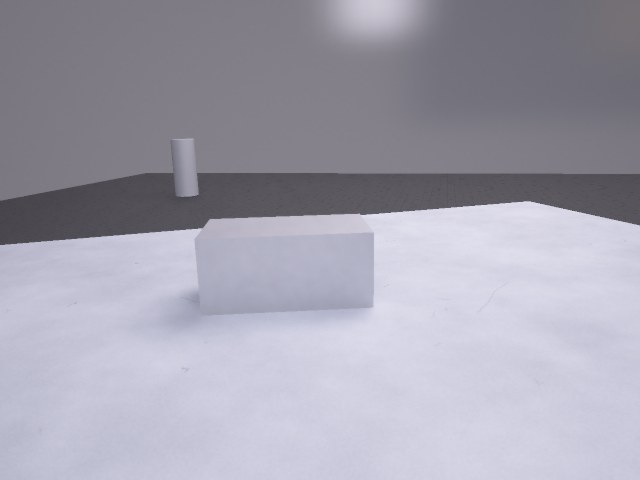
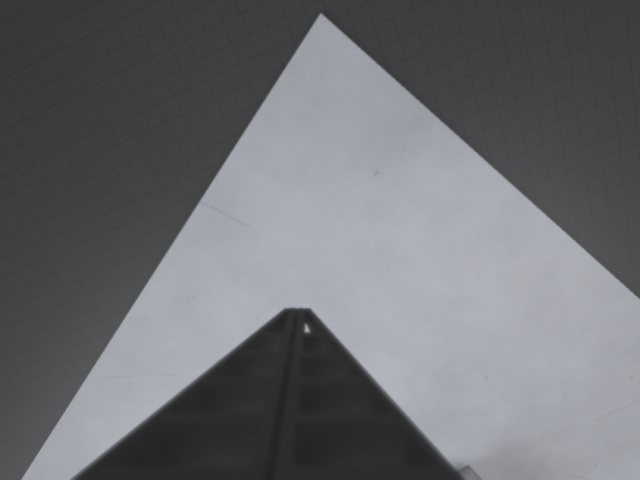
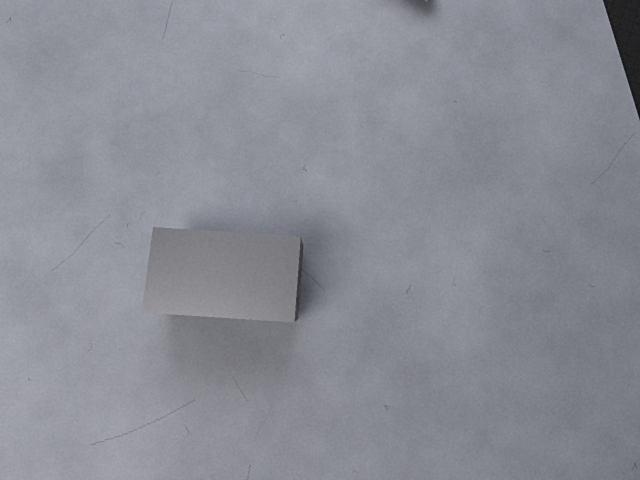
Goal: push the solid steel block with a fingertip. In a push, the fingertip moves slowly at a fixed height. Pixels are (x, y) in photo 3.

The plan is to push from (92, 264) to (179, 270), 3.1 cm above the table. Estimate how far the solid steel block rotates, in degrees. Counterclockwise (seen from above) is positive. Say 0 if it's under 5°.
0
